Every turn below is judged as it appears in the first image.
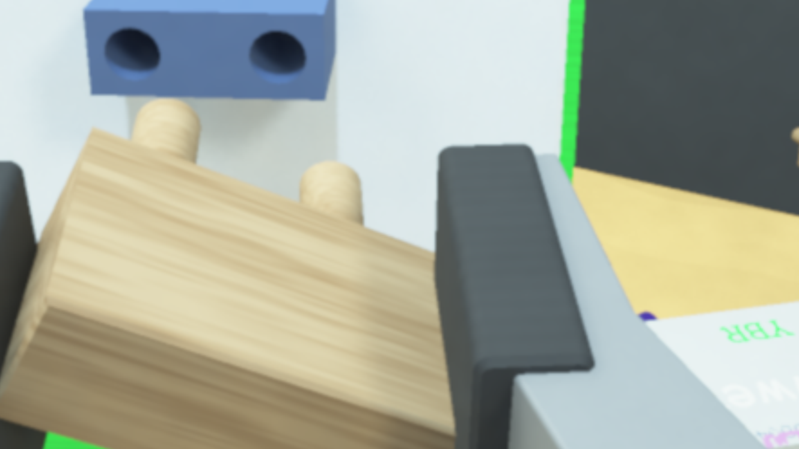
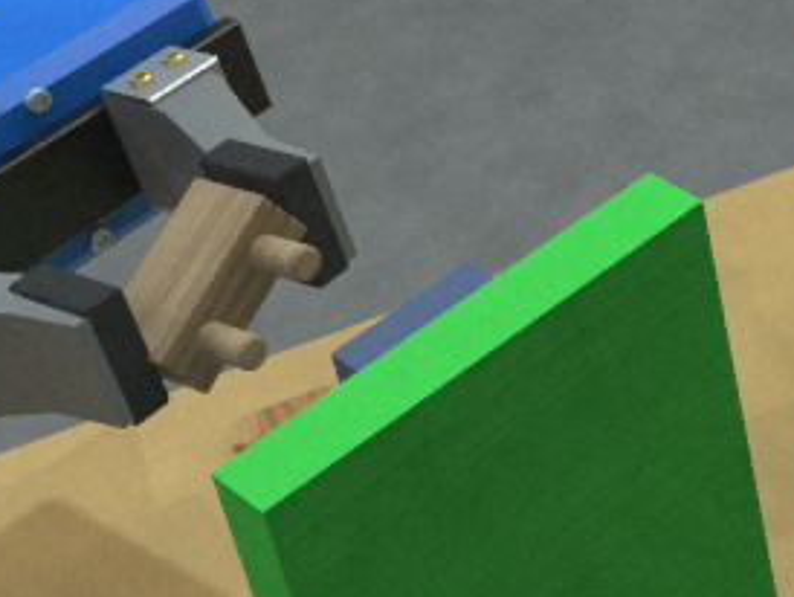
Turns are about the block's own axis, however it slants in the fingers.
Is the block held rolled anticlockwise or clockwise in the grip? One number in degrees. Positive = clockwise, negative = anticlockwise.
+27.6
